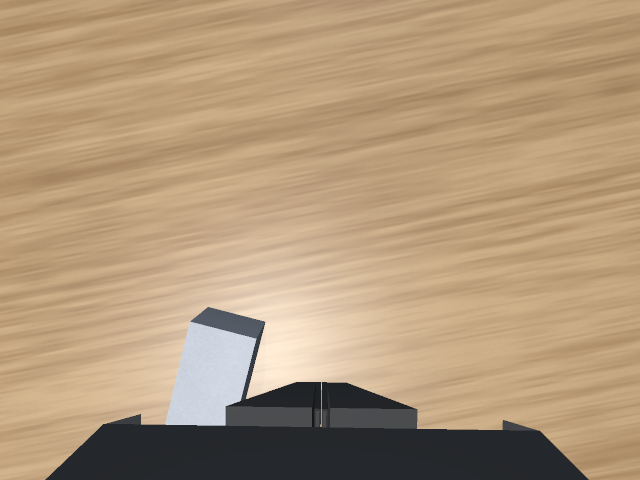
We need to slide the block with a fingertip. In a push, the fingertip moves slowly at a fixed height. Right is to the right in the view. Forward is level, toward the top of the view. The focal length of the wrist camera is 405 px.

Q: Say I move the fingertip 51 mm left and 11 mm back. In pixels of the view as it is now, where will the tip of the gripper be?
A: (175, 435)

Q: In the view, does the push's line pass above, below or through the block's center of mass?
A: Below it

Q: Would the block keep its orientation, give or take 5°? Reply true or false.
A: false
